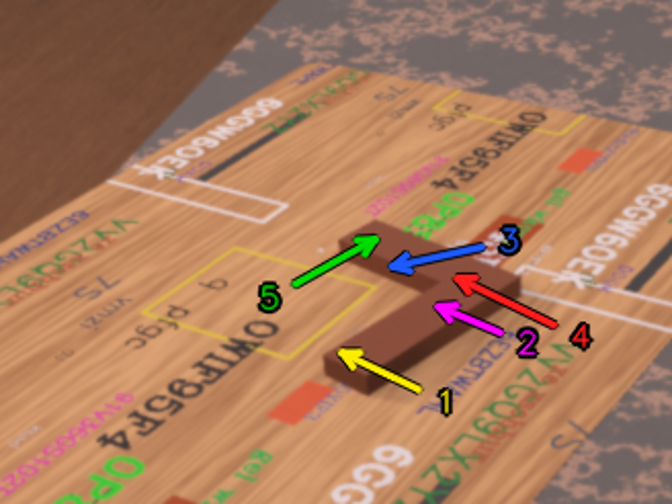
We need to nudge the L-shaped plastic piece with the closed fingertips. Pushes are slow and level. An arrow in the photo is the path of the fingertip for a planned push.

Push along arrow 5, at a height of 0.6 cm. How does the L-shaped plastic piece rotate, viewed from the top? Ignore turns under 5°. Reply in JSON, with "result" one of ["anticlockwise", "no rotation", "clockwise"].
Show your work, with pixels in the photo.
The push goes from (295, 284) to (375, 239).
In the photo, it goes mostly right.
The center of mass is at (418, 297).
The push's line passes above the center of mass.
Pushing right, above the center of mass, turns it clockwise.
Answer: {"result": "clockwise"}
